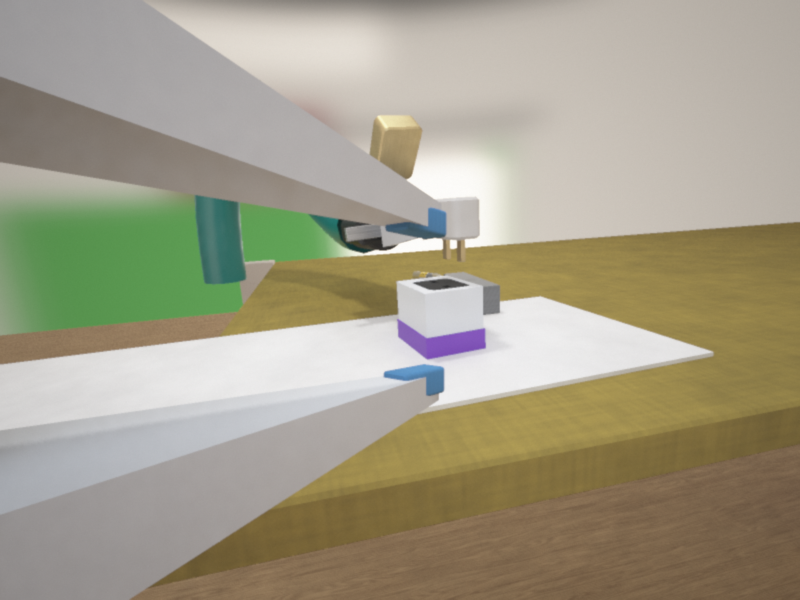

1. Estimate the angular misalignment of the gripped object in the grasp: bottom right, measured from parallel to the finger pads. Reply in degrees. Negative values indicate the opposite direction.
-3
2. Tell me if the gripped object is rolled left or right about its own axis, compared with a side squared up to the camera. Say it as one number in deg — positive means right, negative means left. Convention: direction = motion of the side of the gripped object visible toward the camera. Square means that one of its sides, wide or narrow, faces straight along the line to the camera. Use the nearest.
31
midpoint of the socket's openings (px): [440, 283]
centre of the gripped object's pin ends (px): [453, 260]
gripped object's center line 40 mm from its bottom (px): [452, 209]
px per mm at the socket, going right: 1.3
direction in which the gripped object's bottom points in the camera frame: [0.06, 0.97, 0.23]
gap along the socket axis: 15.5 mm
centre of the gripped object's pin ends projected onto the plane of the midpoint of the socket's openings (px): [454, 279]
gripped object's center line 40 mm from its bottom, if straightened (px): [452, 209]
